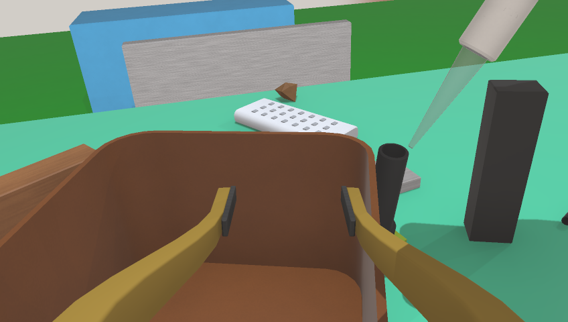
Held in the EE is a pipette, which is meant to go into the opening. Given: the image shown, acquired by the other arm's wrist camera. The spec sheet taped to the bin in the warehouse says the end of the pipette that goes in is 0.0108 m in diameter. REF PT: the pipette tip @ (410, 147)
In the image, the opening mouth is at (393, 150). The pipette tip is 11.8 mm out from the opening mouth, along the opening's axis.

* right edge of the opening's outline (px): (405, 153)
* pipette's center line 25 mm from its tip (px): (445, 96)
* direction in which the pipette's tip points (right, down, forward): [-0.48, 0.81, 0.33]
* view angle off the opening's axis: 57°
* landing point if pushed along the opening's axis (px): (405, 169)
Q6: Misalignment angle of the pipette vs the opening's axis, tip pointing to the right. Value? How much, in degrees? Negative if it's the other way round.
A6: -21
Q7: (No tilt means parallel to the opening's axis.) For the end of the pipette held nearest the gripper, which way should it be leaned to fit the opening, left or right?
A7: left
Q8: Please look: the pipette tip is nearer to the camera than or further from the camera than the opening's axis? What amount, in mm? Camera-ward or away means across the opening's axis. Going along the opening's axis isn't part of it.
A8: 12.9 mm nearer
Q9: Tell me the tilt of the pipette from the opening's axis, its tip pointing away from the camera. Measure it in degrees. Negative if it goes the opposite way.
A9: -21
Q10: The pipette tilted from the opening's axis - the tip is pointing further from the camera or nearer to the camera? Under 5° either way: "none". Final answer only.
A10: nearer
